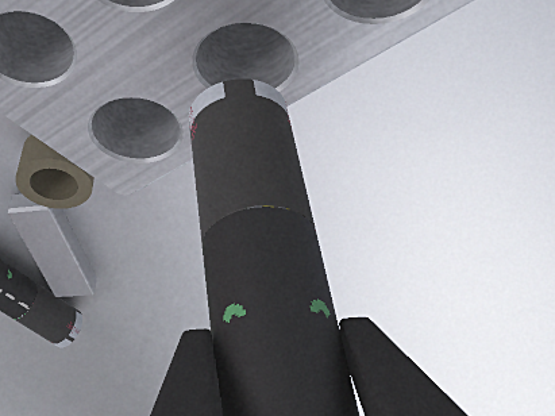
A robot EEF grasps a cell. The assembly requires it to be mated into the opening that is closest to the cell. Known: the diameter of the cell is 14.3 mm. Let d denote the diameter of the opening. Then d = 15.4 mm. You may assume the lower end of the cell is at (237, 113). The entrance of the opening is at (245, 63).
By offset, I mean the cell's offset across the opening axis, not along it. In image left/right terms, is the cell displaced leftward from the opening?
Yes

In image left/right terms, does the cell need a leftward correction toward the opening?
No

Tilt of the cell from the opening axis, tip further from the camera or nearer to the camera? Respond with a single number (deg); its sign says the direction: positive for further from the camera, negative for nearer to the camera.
+1

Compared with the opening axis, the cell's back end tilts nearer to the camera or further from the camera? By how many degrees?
Nearer, 1°

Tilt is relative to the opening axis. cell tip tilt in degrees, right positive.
-7

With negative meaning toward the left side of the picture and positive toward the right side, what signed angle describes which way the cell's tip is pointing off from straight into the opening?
-7°
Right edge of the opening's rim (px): (295, 62)
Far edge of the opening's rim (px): (245, 97)
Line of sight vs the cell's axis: 46°
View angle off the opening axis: 43°
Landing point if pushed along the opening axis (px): (237, 62)
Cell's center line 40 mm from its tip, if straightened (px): (238, 377)
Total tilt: 7°
